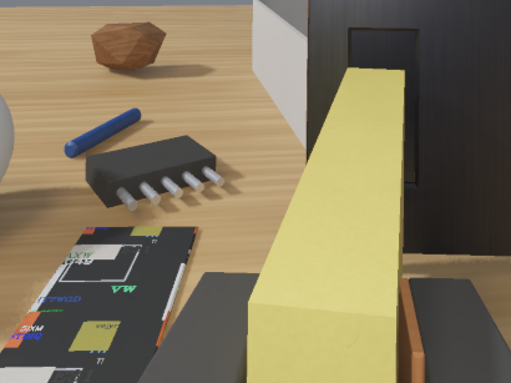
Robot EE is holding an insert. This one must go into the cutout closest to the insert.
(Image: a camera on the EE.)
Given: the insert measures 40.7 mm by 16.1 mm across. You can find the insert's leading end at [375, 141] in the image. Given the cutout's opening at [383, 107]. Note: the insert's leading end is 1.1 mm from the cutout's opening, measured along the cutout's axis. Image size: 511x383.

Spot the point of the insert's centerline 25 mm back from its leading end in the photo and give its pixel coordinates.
[369, 178]

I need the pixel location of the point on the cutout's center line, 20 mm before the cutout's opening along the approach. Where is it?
[388, 132]

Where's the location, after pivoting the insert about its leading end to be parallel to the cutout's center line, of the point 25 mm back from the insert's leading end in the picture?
[381, 179]

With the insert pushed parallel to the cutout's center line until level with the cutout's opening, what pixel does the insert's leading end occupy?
[375, 140]

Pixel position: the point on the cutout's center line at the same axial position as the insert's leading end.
[383, 108]

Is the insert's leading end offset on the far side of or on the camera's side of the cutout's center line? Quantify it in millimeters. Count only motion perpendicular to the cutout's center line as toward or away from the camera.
9 mm to the far side

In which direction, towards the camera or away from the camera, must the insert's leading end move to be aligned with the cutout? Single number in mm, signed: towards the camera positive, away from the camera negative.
9

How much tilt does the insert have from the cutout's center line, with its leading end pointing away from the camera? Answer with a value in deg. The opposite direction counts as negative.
1

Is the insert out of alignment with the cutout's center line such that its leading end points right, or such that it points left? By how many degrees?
6° right

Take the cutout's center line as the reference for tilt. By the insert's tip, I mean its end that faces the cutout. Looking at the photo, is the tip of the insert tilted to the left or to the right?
To the right.
